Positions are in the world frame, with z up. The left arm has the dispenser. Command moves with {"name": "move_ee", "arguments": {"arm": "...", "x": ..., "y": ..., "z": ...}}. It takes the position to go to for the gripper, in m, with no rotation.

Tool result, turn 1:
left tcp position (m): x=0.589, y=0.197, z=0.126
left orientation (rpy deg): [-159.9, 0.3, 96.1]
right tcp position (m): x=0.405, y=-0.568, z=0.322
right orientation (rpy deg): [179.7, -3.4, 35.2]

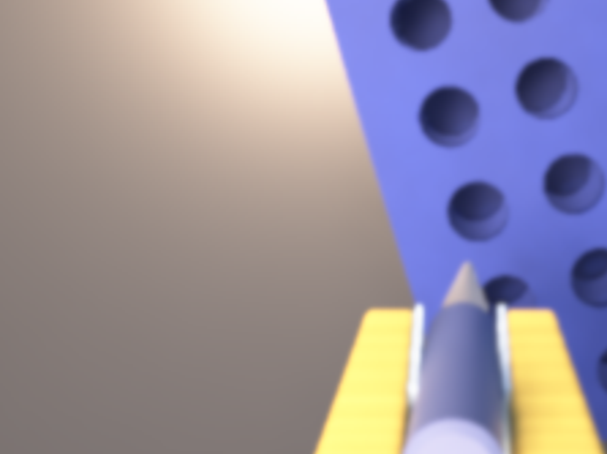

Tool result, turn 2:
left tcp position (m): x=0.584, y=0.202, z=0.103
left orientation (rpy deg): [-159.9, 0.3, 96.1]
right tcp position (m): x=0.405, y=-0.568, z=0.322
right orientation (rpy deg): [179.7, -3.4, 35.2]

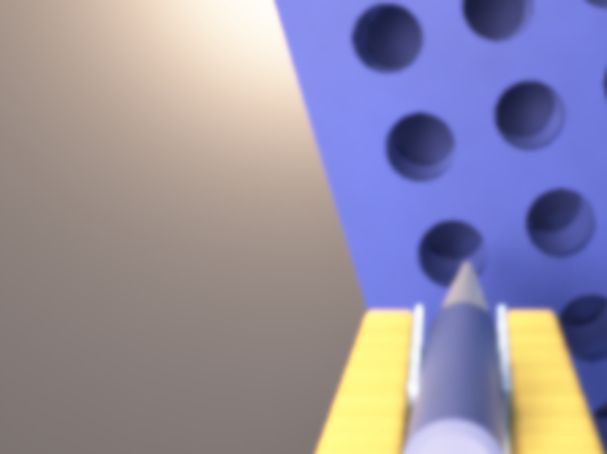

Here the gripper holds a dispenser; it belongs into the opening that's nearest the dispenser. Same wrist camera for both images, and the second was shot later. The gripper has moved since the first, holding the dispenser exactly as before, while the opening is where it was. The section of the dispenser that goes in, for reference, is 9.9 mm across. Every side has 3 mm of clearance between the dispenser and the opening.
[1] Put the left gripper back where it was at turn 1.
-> {"name": "move_ee", "arguments": {"arm": "left", "x": 0.589, "y": 0.197, "z": 0.126}}

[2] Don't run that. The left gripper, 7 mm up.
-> {"name": "move_ee", "arguments": {"arm": "left", "x": 0.584, "y": 0.202, "z": 0.110}}
